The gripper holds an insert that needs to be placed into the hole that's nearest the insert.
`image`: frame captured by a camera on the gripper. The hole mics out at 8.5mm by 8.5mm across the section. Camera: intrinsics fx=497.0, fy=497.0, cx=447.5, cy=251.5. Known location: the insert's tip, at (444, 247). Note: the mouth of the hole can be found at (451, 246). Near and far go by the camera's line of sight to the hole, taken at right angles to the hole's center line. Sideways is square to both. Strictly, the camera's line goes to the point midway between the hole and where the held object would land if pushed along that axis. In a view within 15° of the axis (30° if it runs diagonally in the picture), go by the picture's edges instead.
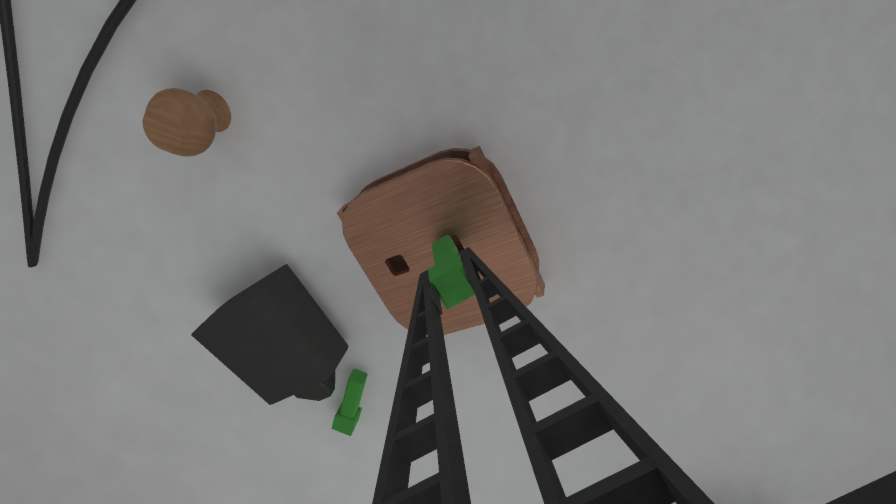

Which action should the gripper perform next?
Tilt the insert's back end 12° left and 16° farther from the camera, pivoting on its tip. Roll it 3° clockwise, as seen from its back end. Shift the insert 2.2 mm right. Then guide it straight in.
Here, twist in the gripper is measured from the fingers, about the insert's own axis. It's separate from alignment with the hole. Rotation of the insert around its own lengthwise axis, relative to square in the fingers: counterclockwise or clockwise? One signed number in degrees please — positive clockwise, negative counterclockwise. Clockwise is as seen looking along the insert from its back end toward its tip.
0
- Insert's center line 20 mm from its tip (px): (449, 265)
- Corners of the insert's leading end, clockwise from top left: (430, 244), (448, 233), (458, 250), (440, 261)
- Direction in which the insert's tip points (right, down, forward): [-0.08, -0.33, 0.94]
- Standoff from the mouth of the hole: 2.2 mm
